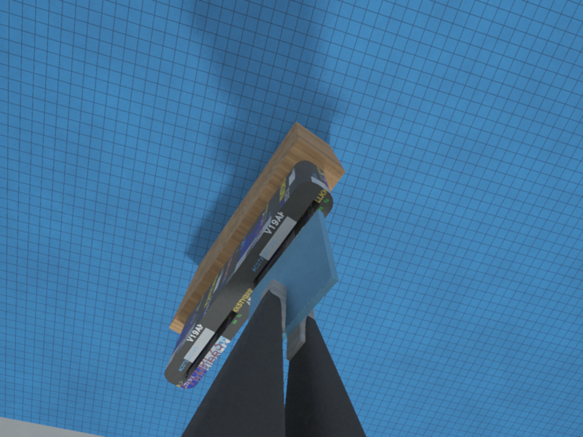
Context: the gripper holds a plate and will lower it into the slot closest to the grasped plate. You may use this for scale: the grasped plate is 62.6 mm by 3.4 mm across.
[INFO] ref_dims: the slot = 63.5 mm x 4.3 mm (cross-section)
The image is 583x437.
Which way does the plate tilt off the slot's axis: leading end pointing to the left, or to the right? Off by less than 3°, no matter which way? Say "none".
none
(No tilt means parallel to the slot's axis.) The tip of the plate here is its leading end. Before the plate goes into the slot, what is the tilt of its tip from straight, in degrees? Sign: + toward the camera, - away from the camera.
+6°
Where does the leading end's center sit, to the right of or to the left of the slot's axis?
Right
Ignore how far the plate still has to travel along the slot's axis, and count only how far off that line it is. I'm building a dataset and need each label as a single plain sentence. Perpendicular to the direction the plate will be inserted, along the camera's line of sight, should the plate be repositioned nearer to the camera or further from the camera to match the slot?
It should be repositioned nearer to the camera.
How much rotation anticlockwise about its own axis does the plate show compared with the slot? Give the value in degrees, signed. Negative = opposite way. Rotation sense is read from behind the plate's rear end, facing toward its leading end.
0
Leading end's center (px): x=285, y=255
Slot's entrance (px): x=282, y=247
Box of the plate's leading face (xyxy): [251, 209, 323, 295]
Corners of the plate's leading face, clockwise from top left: x=317, y=209, x=323, y=212, x=256, y=295, x=251, y=293
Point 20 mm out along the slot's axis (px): x=282, y=264
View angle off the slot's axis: 26°
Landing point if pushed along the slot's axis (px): x=285, y=250
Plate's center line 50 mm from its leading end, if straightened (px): x=283, y=311
